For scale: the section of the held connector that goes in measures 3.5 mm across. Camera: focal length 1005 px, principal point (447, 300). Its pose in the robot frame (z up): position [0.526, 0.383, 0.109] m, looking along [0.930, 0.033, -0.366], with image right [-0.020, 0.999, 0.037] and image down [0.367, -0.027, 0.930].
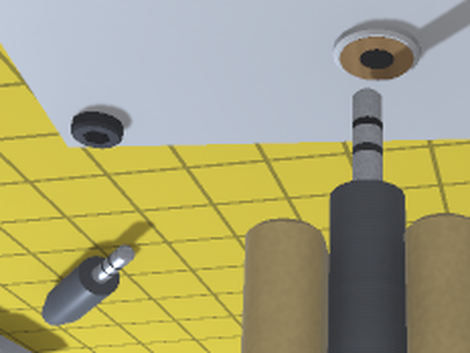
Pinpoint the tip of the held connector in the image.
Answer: (367, 94)
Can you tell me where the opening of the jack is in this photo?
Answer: (376, 59)
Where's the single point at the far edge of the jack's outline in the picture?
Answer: (376, 69)
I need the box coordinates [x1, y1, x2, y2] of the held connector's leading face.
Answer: [356, 88, 377, 100]
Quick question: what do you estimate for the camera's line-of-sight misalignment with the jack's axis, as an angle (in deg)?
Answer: 55
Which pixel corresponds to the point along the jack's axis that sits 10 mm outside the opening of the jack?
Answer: (377, 135)
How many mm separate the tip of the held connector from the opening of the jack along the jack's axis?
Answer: 1.6 mm
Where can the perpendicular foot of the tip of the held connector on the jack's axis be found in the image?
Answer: (377, 71)
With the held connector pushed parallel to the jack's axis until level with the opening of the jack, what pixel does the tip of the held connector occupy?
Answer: (367, 82)
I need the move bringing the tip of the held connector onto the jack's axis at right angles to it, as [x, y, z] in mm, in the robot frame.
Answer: [-4.7, 1.4, 0.0]
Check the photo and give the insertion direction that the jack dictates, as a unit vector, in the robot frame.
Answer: [0.00, 0.00, -1.00]
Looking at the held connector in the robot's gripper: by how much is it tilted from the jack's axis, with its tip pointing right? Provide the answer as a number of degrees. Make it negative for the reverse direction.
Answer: 0
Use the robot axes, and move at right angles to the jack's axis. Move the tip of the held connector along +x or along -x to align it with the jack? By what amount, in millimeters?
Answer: 4.7 mm -x
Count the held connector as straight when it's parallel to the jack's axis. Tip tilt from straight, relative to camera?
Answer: 2° away from the camera.
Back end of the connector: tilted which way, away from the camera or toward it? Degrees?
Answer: Toward the camera, 2°
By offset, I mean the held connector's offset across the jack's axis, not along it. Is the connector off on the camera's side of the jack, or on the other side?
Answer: the other side
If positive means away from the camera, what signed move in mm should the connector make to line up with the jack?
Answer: -4.7 mm
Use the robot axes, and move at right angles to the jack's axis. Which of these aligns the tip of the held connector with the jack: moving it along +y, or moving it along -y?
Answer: +y
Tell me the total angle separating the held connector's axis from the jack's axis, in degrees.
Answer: 2
